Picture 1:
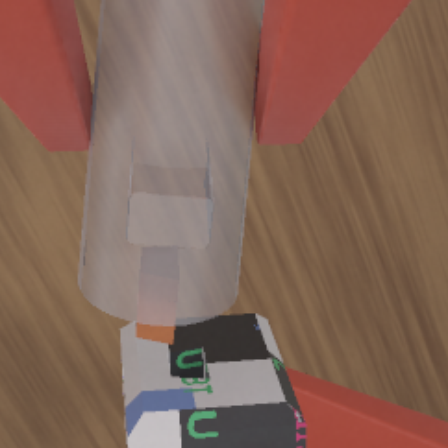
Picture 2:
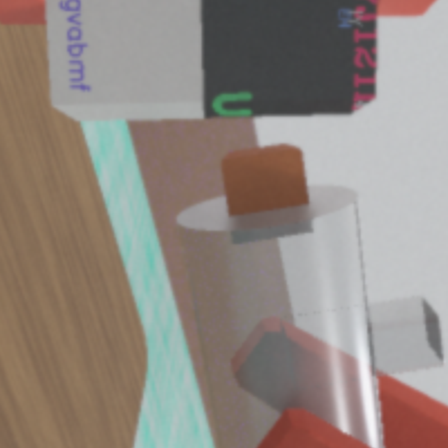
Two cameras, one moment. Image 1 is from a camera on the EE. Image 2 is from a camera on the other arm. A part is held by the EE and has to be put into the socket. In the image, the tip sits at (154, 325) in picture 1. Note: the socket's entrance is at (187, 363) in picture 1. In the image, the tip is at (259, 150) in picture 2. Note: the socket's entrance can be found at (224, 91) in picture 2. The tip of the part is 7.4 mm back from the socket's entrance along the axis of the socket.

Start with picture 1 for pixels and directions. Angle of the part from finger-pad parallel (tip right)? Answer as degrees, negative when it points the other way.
-7
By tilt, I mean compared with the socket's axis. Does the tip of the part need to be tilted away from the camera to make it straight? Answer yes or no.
no
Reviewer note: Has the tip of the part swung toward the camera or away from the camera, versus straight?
The tip has swung 7° away from the camera.
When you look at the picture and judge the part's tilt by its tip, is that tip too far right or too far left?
The tip is too far left.
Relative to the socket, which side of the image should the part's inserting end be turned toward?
Right
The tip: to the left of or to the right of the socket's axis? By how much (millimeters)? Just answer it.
4.0 mm left
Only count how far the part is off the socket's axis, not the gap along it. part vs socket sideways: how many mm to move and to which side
4.0 mm, right
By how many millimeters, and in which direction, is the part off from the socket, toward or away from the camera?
3.7 mm toward the camera
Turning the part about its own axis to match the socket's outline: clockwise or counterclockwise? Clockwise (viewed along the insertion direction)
counterclockwise
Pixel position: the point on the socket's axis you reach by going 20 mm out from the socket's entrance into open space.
(183, 217)
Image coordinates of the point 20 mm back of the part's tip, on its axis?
(167, 176)
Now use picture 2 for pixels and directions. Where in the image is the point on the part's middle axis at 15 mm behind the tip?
(278, 288)
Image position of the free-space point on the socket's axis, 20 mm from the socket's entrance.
(228, 278)
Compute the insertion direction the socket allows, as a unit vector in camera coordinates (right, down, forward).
[-0.02, -0.97, -0.26]
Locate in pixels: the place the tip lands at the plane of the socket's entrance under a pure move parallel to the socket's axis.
(258, 81)
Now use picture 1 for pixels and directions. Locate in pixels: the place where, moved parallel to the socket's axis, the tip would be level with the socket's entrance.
(156, 378)
